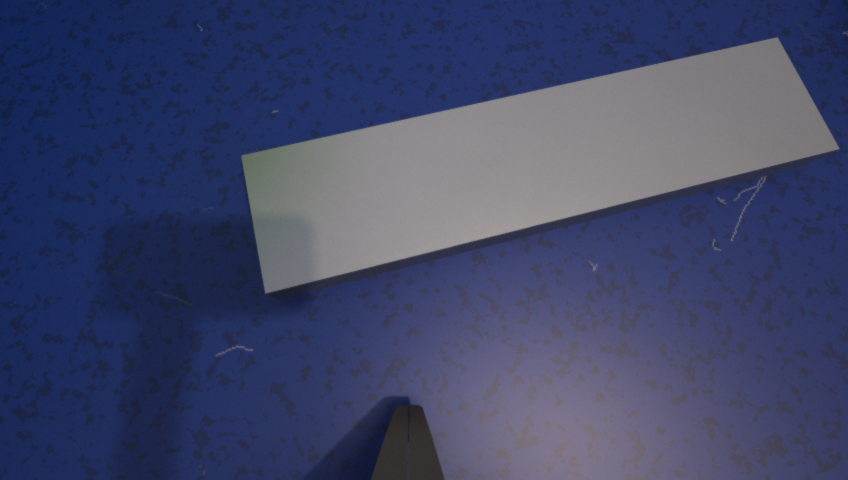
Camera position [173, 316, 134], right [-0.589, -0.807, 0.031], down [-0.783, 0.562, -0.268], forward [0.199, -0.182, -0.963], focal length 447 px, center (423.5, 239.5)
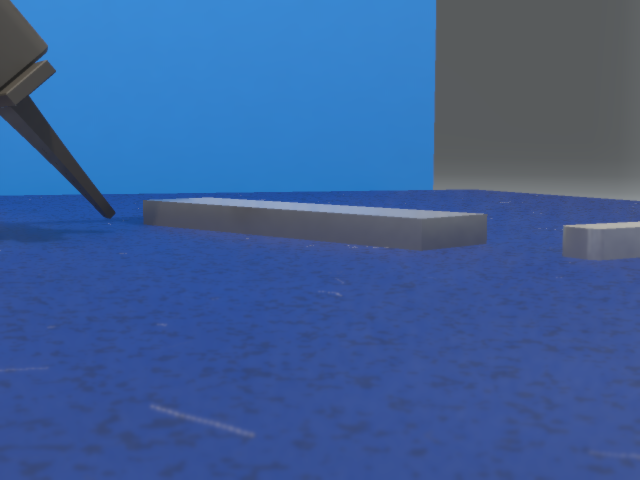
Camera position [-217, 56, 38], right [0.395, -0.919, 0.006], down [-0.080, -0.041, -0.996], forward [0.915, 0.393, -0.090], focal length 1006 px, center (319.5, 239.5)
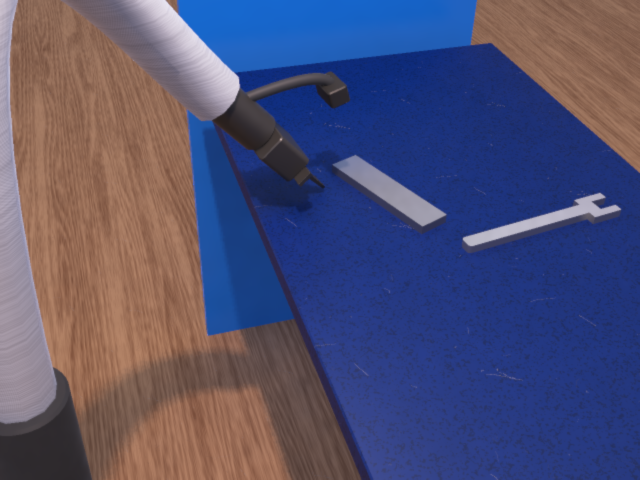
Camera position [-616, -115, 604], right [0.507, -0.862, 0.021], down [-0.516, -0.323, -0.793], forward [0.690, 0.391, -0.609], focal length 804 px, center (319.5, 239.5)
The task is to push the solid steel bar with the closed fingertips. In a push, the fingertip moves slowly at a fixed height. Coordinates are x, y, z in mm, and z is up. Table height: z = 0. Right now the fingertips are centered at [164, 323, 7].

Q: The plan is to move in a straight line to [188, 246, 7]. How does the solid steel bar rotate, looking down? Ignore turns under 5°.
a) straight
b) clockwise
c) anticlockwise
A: a
